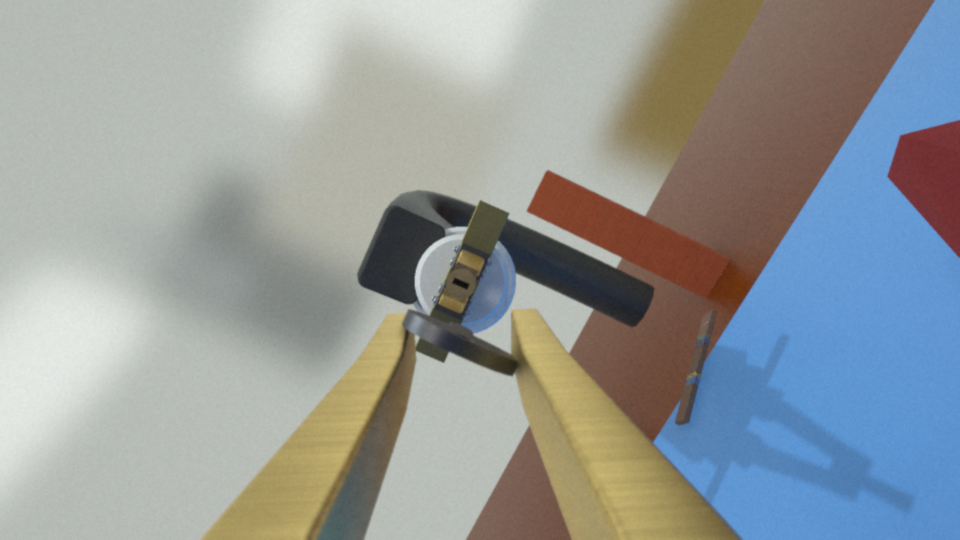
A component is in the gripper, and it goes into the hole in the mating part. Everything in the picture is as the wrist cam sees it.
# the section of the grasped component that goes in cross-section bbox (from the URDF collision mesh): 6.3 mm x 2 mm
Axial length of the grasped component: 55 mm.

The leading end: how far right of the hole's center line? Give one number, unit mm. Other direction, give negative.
0
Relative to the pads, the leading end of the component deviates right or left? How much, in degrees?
1.1° left
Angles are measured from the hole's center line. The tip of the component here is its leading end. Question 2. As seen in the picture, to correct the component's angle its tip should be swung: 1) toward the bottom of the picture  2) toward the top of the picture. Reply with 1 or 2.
2
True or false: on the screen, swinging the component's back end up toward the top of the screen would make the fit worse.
True
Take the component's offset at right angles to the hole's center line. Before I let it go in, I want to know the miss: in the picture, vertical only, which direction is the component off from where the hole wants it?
Down
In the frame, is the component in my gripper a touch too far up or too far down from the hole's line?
down
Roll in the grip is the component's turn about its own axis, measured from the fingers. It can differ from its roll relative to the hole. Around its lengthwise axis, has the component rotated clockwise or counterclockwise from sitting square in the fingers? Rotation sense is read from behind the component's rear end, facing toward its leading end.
Clockwise
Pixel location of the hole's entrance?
(460, 283)
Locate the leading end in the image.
(459, 328)
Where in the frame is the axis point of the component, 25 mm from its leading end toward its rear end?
(460, 334)
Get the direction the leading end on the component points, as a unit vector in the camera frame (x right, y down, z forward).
[-0.05, 0.05, 1.00]
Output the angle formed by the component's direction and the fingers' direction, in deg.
18.3
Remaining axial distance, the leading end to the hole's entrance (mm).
Hard to tell from nearly end-on: roughly 61 to 83 mm. A side view would help.
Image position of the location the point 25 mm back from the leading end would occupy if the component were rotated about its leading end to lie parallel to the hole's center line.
(458, 338)
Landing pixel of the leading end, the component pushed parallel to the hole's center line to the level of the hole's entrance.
(461, 311)
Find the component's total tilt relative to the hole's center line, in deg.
2.4
